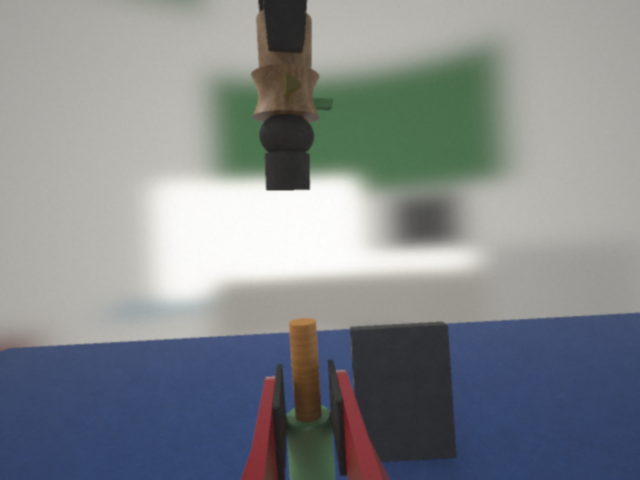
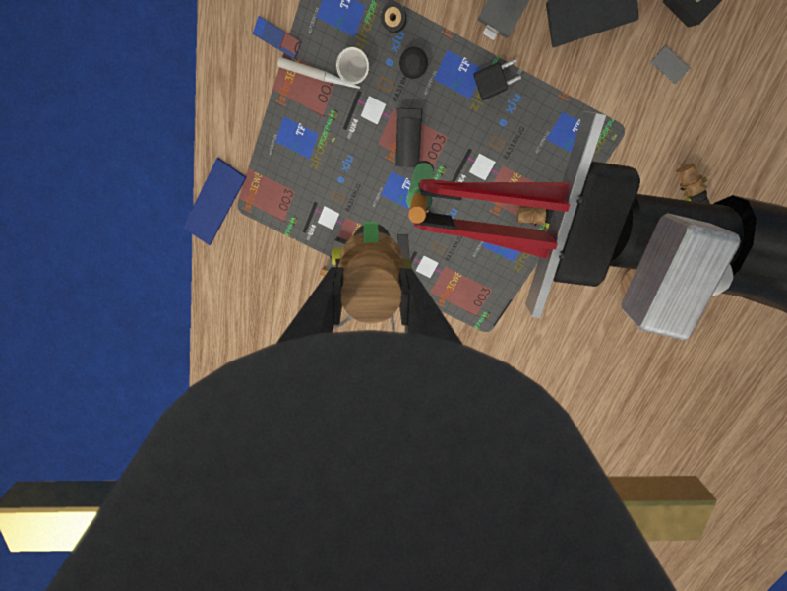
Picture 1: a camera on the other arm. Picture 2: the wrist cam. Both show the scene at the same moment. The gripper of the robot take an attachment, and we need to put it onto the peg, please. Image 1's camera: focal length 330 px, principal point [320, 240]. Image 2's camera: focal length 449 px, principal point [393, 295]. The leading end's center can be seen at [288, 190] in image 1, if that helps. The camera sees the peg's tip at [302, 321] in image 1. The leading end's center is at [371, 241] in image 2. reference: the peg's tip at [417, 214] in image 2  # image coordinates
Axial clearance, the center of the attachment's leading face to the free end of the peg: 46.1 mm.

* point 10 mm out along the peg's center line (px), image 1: [300, 291]
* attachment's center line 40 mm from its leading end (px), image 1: [285, 80]
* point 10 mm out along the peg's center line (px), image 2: [416, 220]
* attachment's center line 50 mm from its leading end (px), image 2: [371, 284]
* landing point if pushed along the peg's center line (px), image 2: [383, 213]
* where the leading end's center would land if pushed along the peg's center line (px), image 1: [296, 309]
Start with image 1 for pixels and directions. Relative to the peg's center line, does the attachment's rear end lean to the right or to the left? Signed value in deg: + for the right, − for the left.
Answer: 3
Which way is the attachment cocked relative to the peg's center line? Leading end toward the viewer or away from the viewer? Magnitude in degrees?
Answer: away, 7 degrees
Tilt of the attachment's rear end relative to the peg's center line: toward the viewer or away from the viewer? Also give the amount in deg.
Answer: toward, 7 degrees
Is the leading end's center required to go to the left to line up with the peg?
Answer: no
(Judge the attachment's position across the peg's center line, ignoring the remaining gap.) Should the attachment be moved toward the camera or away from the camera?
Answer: toward the camera
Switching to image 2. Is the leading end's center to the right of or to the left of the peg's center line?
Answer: left
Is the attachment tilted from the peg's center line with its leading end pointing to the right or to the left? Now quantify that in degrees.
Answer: left, 7 degrees
